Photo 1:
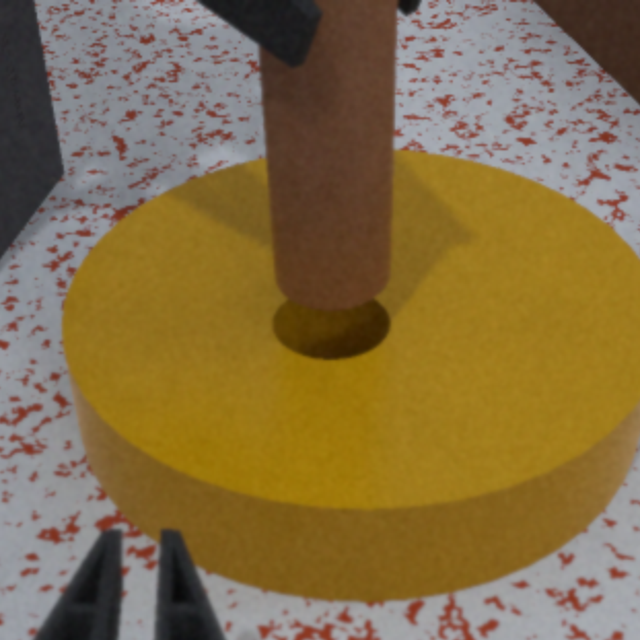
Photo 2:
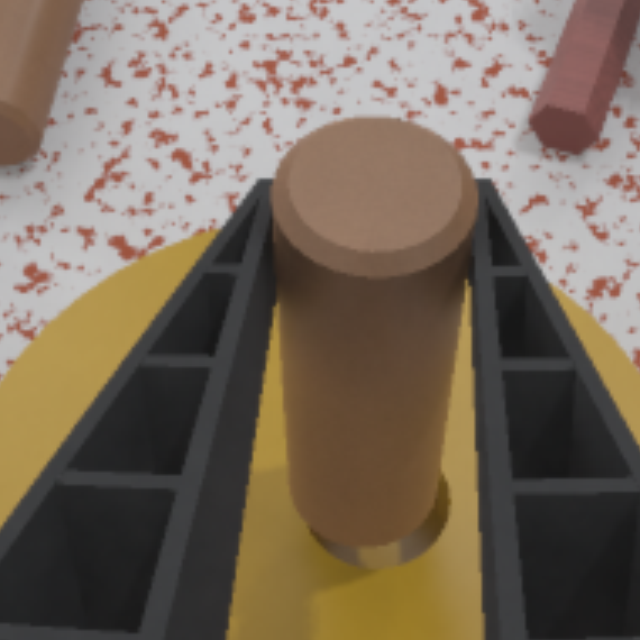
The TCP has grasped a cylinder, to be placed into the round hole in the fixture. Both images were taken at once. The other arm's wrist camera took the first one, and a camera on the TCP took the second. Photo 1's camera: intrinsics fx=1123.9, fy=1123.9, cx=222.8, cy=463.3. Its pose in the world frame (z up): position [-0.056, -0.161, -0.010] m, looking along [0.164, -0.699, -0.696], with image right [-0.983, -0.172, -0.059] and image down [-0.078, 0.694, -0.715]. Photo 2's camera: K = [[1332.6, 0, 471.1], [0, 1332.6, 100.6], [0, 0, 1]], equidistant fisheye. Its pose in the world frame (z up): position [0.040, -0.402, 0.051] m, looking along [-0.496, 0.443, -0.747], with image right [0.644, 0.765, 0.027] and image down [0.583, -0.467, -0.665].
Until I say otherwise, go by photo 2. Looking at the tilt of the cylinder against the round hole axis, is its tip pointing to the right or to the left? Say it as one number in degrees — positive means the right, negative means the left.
-3
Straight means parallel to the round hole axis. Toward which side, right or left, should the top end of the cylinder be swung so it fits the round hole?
left
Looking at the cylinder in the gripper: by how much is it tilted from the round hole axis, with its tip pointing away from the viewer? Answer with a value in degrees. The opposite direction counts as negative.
-1
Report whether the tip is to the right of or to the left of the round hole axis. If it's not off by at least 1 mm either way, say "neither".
Left
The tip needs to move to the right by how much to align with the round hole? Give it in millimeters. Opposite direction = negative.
2.0
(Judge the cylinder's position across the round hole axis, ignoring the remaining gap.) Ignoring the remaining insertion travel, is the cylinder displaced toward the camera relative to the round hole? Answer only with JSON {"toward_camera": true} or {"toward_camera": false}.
{"toward_camera": true}
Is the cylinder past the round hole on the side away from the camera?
No
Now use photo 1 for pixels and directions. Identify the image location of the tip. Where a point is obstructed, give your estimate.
(332, 279)
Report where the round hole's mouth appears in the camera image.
(331, 322)
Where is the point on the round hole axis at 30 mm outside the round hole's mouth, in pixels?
(332, 196)
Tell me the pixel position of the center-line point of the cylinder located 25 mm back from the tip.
(330, 174)
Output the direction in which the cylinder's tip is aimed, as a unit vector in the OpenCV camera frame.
[0.09, 0.68, 0.73]
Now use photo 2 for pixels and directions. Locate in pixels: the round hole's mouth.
(376, 500)
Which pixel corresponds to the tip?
(363, 485)
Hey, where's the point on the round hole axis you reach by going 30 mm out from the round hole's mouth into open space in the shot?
(369, 417)
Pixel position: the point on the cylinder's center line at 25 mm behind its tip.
(365, 410)
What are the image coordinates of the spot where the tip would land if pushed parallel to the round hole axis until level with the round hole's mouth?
(365, 508)
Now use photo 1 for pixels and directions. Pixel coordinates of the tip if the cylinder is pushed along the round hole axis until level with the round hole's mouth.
(332, 315)
